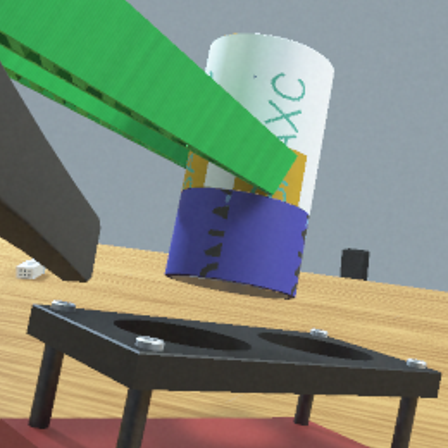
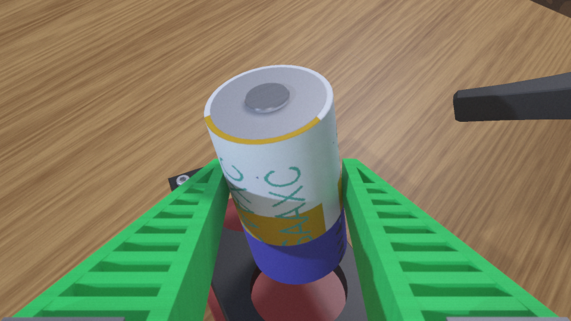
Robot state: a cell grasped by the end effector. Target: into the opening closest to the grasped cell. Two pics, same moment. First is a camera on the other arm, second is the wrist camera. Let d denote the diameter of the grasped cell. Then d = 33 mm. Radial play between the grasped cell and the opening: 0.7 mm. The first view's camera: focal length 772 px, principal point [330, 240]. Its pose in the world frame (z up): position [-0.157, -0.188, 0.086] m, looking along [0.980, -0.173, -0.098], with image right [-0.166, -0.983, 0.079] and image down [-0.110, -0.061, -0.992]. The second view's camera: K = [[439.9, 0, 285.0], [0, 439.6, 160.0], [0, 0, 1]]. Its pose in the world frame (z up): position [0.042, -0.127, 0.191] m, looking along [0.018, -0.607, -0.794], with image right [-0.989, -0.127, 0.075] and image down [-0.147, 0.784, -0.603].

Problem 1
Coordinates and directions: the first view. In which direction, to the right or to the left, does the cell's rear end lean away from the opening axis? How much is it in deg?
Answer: 1° left
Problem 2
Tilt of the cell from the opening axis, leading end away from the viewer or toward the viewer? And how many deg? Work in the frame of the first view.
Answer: 9° toward
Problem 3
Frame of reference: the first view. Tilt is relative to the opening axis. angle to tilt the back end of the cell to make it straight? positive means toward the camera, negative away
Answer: +9°
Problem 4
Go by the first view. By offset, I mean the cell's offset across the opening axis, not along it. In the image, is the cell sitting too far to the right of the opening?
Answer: Yes
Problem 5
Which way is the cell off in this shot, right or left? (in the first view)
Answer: It's off to the right.
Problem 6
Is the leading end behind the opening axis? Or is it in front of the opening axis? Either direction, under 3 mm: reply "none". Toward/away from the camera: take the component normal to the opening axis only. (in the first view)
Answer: none
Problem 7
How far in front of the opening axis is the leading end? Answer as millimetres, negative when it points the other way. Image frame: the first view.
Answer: -1.4
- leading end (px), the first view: [230, 288]
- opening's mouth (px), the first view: [183, 334]
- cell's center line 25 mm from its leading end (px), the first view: [248, 192]
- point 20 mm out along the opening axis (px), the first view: [200, 255]
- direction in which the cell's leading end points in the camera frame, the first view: [-0.16, 0.97, -0.17]
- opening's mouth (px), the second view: [298, 285]
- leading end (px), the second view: [299, 242]
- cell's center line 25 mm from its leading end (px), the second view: [288, 194]
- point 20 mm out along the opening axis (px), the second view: [300, 253]
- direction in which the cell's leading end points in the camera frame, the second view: [0.15, 0.72, 0.68]
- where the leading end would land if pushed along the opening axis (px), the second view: [298, 263]
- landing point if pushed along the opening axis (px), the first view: [219, 340]
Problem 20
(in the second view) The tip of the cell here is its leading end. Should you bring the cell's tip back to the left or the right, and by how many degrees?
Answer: The left, 9°
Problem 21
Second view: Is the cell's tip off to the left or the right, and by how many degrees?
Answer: The right, 9°
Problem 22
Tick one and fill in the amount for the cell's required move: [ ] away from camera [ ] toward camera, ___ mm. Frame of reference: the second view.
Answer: Toward camera, 9.0 mm
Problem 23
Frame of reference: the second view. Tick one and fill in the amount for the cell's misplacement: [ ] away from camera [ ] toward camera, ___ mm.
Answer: Away from camera, 9.0 mm
